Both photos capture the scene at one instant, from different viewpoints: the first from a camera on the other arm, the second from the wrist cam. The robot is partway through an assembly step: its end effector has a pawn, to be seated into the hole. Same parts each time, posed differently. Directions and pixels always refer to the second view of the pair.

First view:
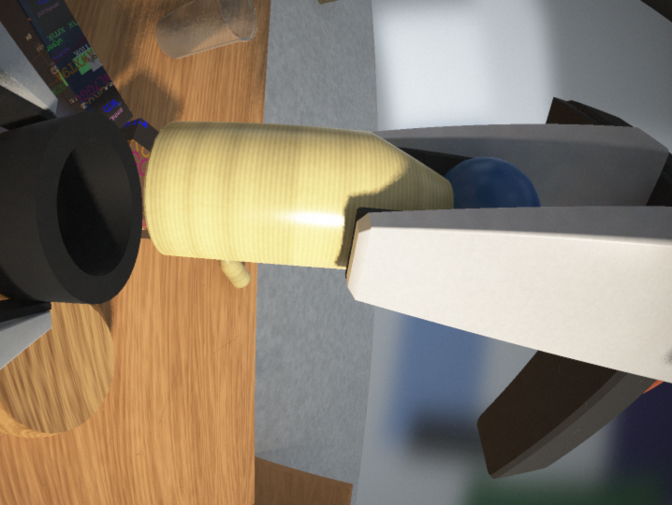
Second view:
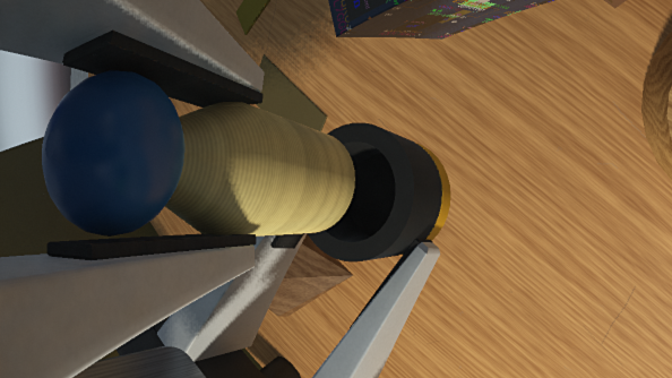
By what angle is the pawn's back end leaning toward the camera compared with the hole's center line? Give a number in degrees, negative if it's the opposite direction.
6.3

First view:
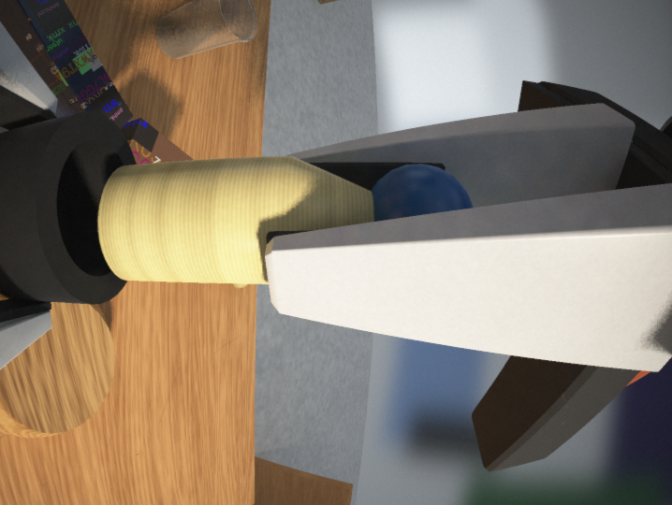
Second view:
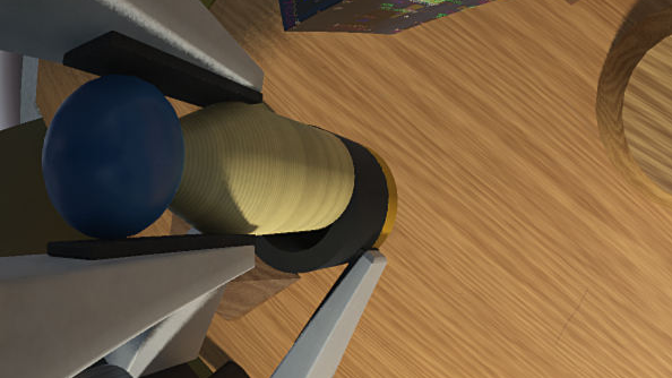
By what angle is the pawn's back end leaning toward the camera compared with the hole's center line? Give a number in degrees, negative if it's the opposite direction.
0.5

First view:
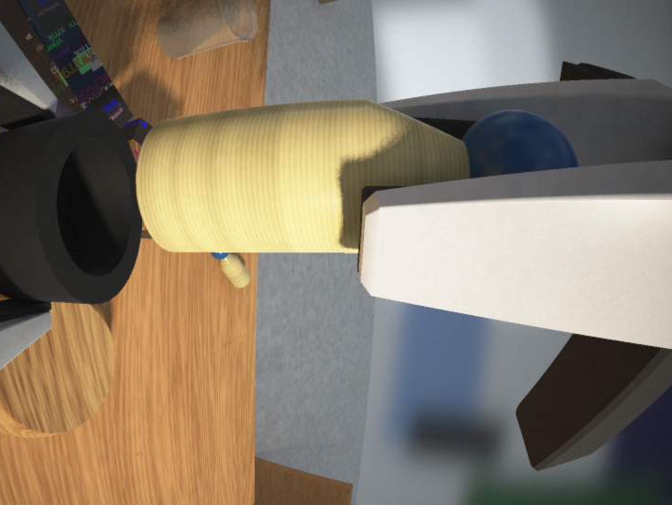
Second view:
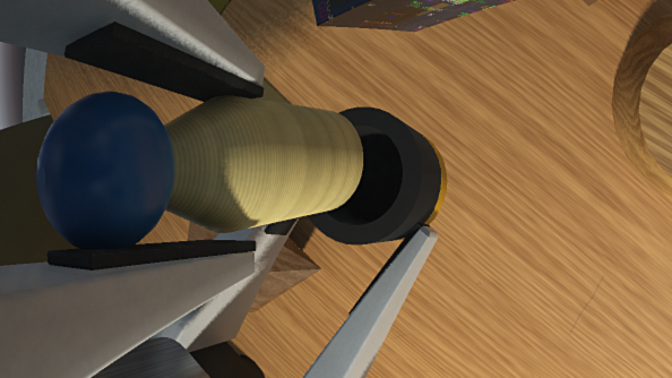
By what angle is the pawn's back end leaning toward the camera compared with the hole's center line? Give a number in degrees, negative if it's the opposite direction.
-2.8
